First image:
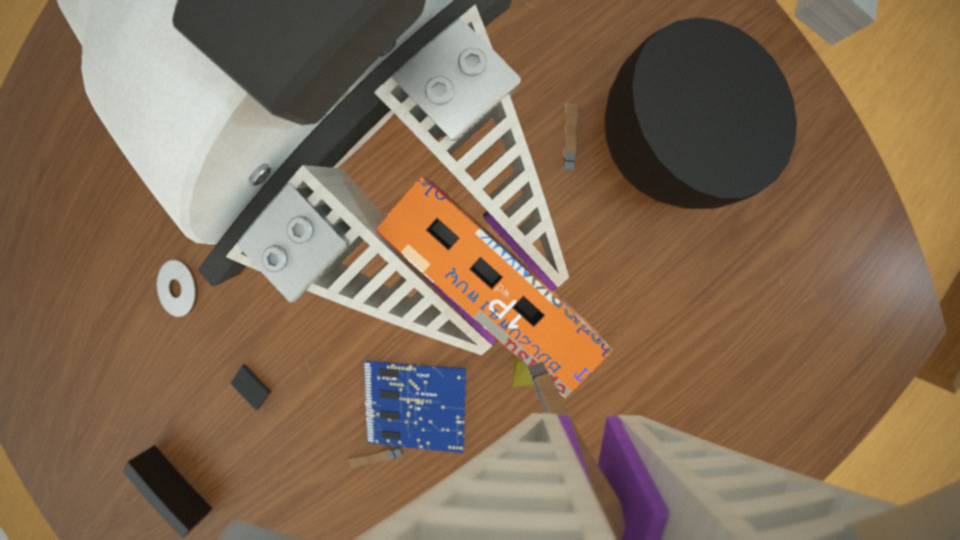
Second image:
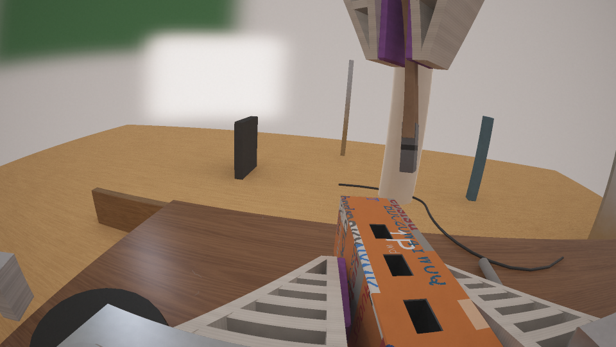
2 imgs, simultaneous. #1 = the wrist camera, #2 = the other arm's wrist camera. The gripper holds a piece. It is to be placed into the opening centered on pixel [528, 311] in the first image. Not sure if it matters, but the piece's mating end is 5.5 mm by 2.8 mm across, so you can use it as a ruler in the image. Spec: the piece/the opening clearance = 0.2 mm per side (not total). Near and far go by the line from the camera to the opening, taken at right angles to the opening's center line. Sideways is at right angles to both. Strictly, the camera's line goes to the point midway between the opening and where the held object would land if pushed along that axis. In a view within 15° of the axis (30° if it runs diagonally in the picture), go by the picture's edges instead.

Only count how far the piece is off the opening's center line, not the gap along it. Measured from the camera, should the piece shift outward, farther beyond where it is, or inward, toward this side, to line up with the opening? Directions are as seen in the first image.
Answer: Inward
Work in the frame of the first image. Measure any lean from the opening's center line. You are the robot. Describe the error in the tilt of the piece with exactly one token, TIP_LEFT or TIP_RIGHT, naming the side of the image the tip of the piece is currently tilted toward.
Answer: TIP_LEFT
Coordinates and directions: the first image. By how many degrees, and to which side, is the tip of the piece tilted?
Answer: 6° to the left
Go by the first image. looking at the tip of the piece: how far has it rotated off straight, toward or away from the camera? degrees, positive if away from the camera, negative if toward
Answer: -6°
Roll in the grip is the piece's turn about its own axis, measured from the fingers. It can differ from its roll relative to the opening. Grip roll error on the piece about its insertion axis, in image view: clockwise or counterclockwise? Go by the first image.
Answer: counterclockwise
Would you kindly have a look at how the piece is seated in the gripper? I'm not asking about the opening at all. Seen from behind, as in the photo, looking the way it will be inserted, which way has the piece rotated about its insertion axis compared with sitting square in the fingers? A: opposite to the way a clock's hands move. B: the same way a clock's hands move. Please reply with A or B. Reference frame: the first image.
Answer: A
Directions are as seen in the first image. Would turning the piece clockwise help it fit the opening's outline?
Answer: No.
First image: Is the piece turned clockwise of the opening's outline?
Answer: Yes.
